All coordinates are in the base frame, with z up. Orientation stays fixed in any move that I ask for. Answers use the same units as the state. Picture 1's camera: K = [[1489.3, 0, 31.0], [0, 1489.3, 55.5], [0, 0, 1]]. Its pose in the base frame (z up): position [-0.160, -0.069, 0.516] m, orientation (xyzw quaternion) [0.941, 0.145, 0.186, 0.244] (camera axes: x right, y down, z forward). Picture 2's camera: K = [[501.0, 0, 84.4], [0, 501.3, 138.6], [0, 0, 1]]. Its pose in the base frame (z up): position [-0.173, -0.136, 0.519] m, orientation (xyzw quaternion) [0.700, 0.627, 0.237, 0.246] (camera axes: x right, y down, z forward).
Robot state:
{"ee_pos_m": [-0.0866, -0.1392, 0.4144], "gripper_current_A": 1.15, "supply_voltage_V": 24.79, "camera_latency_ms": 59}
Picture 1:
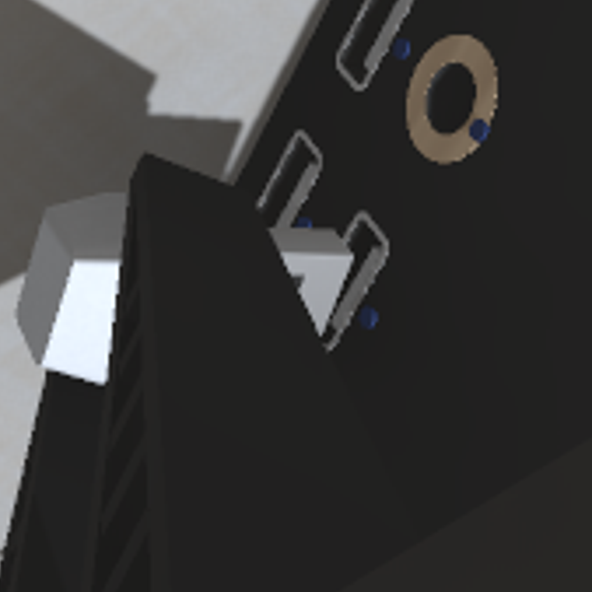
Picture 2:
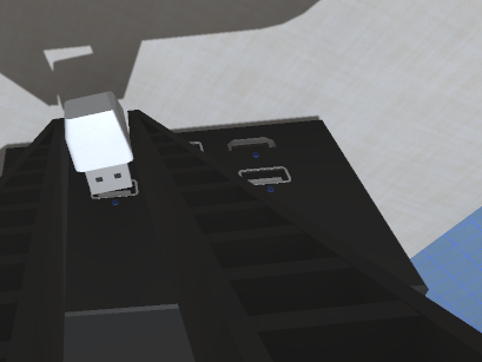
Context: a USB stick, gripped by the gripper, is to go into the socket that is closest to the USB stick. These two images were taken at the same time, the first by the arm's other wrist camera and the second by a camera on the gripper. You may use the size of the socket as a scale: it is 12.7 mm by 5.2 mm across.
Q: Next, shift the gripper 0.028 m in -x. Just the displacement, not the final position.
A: [-0.0280, 0.0000, 0.0000]
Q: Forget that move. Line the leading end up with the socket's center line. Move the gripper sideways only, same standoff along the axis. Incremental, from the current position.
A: [0.0000, 0.0006, -0.0013]
